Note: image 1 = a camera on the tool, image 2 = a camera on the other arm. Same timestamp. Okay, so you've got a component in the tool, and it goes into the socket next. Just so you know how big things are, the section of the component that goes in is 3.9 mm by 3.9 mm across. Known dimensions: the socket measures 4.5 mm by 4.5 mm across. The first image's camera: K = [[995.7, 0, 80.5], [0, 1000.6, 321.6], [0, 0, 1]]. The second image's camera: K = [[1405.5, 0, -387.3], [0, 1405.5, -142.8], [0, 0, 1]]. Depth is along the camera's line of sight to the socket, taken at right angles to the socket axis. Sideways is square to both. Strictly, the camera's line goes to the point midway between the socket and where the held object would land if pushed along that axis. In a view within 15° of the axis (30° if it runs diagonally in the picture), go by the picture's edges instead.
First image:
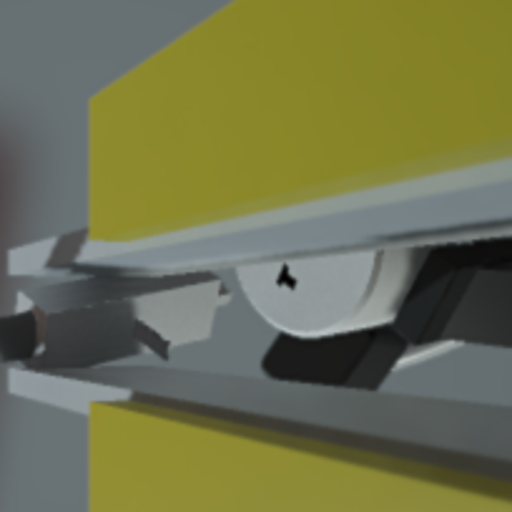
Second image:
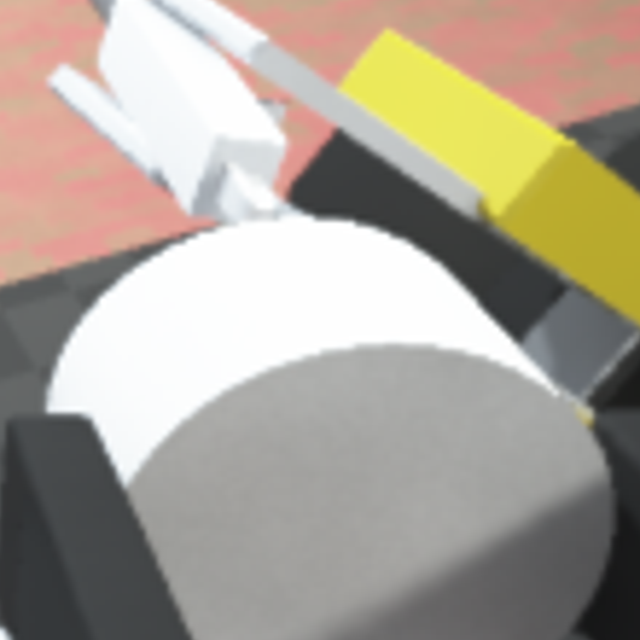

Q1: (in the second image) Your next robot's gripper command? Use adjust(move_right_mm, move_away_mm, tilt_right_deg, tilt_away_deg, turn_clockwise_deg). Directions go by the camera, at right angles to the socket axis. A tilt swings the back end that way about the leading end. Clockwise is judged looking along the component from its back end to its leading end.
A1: adjust(-3.1, -10.4, -2, 3, 9)
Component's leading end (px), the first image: (226, 292)
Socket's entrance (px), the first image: (287, 279)
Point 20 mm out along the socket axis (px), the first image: (207, 290)
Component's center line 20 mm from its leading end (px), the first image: (125, 314)
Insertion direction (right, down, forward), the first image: [0.81, -0.12, 0.58]
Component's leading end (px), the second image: (259, 213)
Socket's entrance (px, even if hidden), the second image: (294, 321)
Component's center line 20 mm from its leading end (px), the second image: (186, 105)
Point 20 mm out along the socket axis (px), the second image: (200, 189)
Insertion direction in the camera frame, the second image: [-0.02, 0.31, -0.95]
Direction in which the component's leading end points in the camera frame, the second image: [-0.02, 0.37, -0.93]
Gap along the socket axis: 0.0259 m
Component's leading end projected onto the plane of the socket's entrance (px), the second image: (391, 386)
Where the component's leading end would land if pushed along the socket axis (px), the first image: (334, 276)
